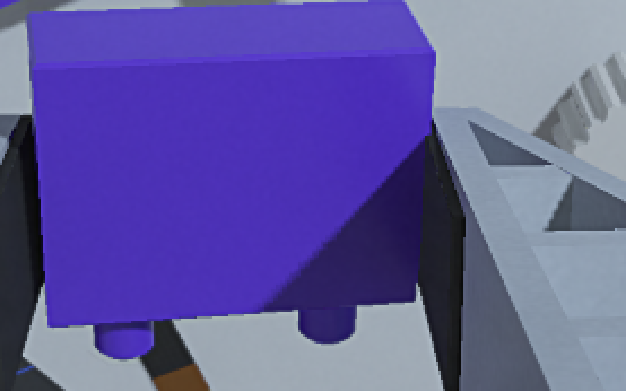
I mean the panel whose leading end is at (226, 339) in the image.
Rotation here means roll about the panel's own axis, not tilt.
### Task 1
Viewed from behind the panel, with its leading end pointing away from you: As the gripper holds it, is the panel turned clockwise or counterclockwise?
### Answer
Counterclockwise
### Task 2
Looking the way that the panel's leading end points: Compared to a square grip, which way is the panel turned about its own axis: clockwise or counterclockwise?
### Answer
Counterclockwise
